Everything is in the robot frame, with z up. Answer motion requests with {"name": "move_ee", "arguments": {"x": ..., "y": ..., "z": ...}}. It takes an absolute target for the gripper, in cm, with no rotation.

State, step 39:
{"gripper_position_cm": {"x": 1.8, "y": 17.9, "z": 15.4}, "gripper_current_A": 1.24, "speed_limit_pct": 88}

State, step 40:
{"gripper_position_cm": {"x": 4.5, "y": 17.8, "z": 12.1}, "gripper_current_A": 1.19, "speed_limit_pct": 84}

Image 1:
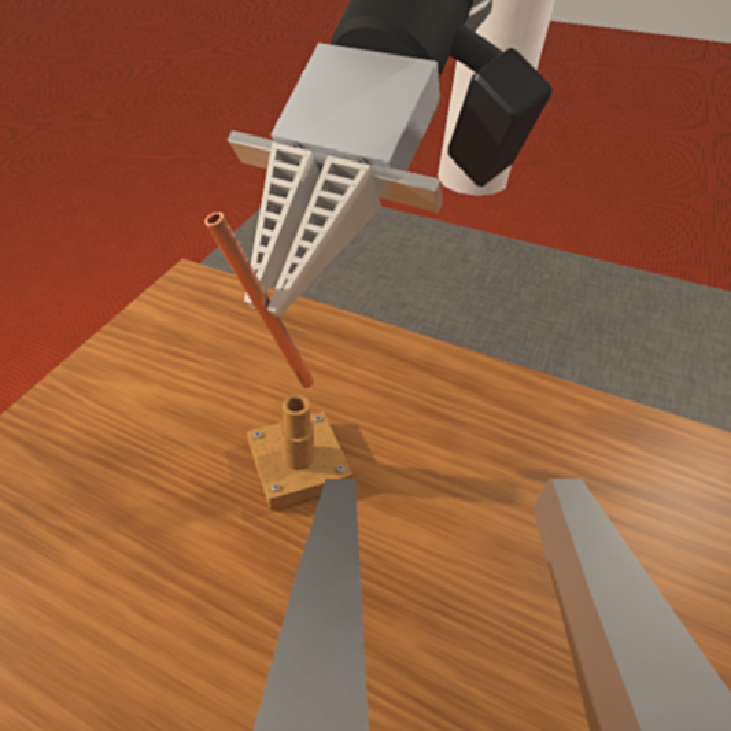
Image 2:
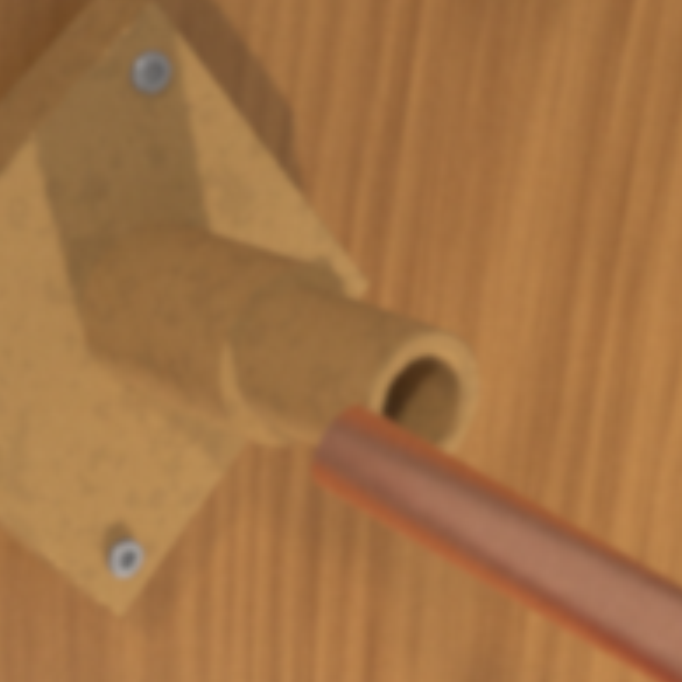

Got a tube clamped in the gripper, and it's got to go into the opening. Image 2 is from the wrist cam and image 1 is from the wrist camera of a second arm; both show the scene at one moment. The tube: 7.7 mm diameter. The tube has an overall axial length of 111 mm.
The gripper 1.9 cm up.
{"name": "move_ee", "arguments": {"x": 4.5, "y": 17.8, "z": 14.0}}

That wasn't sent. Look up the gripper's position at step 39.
{"x": 1.8, "y": 17.9, "z": 15.4}
